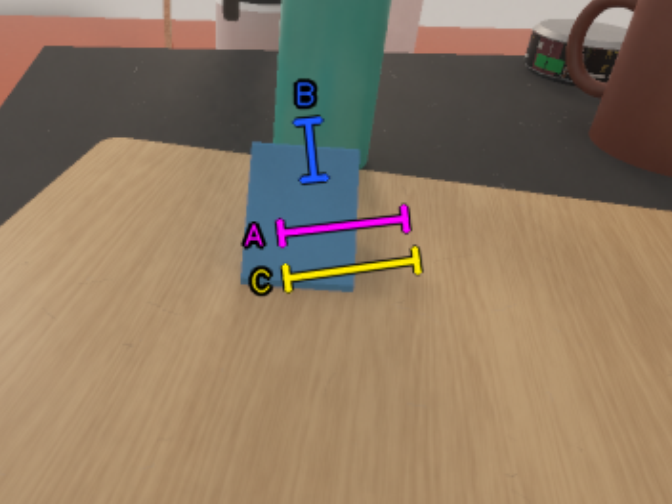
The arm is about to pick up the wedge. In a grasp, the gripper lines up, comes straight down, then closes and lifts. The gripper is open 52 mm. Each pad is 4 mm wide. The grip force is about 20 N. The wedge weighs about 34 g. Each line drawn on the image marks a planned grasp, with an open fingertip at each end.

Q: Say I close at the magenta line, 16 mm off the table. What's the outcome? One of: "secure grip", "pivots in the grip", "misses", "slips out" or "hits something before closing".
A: hits something before closing
